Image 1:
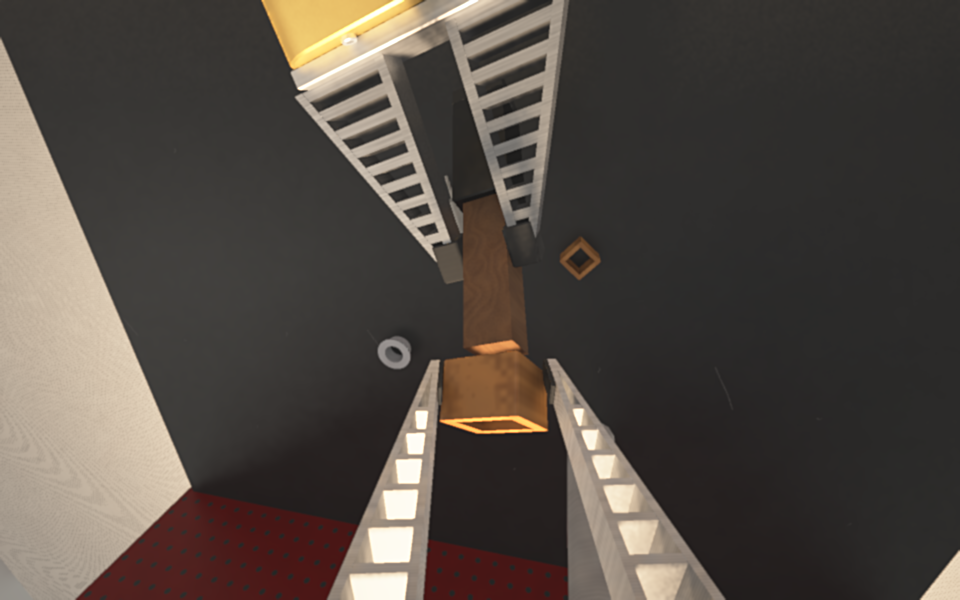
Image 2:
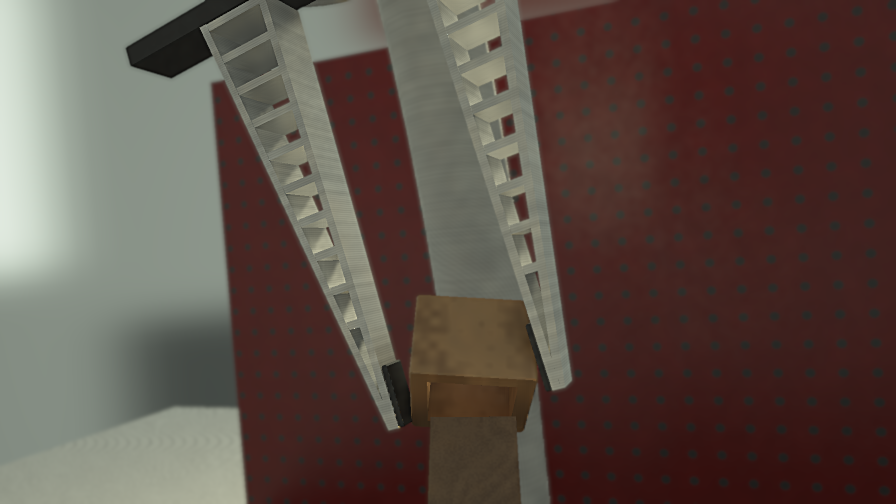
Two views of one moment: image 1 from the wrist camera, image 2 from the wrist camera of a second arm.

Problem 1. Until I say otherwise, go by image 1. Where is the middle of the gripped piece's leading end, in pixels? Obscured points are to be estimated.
(496, 366)

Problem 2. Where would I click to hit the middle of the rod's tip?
(496, 351)

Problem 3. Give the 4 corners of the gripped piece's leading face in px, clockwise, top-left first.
(443, 359), (518, 349), (546, 373), (479, 380)

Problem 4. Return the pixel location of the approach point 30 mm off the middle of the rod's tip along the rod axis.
(500, 440)

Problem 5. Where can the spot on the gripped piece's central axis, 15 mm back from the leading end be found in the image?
(495, 411)

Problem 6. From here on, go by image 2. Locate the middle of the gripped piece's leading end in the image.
(470, 405)

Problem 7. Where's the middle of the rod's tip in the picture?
(473, 436)

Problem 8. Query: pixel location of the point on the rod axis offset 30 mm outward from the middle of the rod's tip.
(471, 323)

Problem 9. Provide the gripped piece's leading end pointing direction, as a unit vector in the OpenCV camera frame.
[-0.05, 0.79, -0.61]

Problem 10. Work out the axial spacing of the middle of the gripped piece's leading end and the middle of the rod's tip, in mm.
6.2 mm

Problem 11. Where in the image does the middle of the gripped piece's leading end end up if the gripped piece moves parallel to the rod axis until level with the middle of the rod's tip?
(470, 431)

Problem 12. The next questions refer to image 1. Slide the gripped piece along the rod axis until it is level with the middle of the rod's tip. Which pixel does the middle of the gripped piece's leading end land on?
(496, 349)

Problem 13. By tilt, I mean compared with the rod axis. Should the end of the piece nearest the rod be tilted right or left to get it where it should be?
left

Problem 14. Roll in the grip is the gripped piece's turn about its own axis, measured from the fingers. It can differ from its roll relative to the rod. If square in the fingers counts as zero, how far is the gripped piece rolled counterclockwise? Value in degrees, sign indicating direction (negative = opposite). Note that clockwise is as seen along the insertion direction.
29.1

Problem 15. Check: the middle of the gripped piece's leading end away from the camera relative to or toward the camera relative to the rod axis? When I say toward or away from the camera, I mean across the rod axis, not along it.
Toward

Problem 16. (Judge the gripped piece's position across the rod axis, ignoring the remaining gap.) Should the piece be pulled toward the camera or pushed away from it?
pushed

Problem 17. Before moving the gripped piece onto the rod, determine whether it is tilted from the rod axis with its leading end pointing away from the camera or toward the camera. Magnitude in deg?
Away, 1.8°

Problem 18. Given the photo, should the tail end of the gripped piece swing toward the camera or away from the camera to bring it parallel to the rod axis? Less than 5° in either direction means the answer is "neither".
neither

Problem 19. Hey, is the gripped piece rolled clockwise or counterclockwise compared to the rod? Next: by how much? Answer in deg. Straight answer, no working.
Counterclockwise, 3.4°

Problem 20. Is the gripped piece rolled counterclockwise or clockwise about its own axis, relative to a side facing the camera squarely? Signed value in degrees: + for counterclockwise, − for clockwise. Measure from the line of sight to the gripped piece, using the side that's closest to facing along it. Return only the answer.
25.3

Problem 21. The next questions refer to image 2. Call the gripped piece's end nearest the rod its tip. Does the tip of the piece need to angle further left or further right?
Further right

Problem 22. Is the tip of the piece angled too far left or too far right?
Too far left
